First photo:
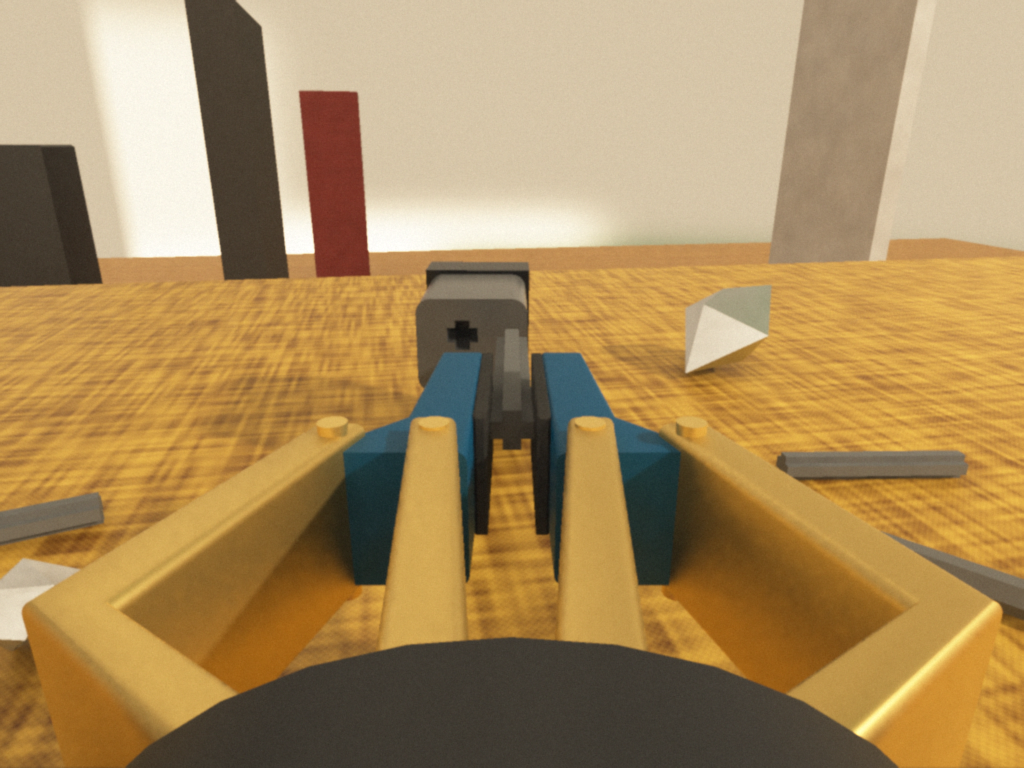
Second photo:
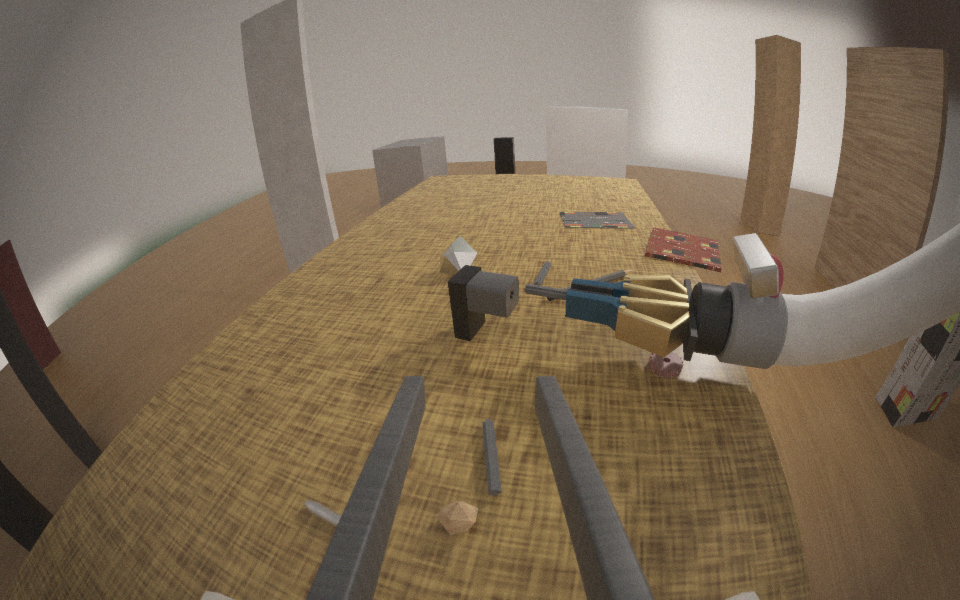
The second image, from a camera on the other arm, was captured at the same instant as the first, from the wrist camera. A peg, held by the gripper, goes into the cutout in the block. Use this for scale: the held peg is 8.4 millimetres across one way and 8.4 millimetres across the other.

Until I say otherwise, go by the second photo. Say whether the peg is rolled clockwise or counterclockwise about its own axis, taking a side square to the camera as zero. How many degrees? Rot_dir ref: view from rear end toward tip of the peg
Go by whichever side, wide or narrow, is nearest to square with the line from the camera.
Hard to tell from this view: probably between 17° counterclockwise and 68° counterclockwise. A closer look or another angle would help.

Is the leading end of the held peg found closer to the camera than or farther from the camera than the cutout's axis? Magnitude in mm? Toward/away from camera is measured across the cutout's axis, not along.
12 mm farther
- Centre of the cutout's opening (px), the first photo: (462, 335)
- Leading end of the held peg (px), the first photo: (511, 343)
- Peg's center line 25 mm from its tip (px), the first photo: (511, 372)
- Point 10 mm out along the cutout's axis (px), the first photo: (459, 345)
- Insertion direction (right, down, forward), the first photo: [0.00, -0.34, 0.94]
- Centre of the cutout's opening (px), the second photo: (511, 295)
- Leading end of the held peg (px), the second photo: (526, 288)
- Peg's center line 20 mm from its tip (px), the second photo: (547, 292)
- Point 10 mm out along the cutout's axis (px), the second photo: (522, 296)
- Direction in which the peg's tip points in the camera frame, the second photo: [-0.91, -0.16, 0.39]
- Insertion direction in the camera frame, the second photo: [-0.91, -0.16, 0.39]
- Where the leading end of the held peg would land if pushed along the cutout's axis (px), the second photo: (517, 287)
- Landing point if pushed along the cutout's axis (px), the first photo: (511, 334)
